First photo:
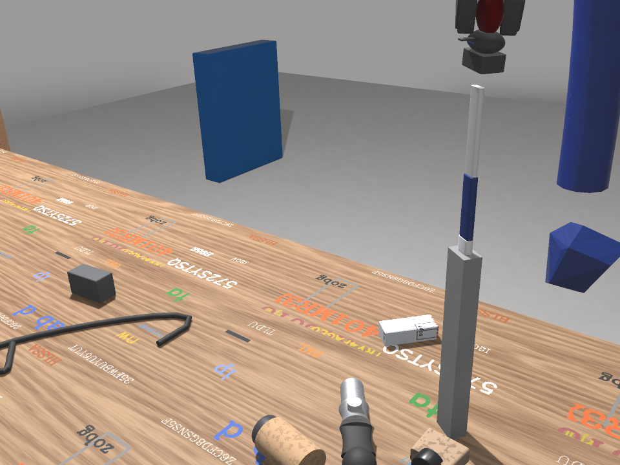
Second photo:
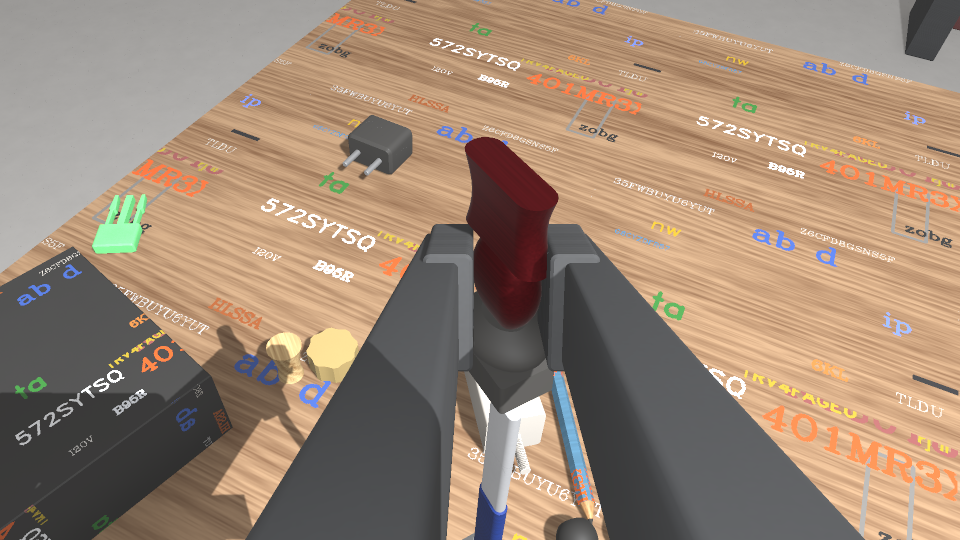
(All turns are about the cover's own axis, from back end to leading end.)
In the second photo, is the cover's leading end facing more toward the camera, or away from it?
Away
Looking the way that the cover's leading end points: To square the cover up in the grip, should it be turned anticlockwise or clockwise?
Clockwise
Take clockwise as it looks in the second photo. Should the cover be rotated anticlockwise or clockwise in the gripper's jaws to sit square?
Clockwise
